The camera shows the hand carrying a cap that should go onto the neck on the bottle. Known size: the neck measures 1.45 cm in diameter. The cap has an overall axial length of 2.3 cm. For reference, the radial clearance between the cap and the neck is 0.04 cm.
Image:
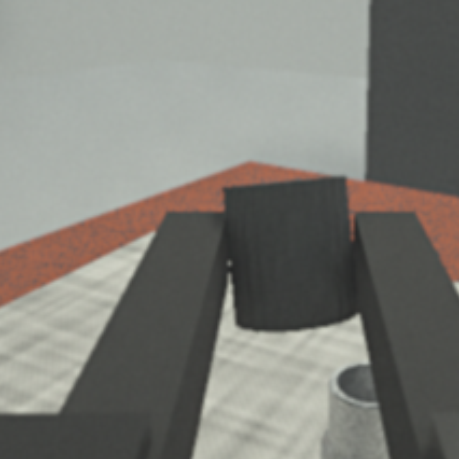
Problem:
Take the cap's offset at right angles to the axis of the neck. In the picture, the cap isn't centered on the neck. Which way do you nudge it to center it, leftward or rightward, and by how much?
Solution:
Rightward, 12.6 mm
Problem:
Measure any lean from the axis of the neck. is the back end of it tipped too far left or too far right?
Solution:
left
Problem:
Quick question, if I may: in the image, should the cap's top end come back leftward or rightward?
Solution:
It should come back 7° rightward.
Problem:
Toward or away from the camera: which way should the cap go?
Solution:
Away from the camera
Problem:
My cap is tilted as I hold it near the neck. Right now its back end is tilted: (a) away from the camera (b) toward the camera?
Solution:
a
